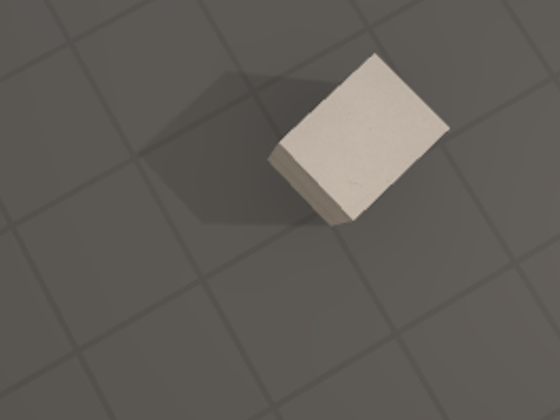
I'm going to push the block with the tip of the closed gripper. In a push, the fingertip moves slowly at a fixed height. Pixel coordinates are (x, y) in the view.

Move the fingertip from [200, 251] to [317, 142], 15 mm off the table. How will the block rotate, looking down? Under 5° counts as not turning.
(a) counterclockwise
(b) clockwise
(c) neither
b
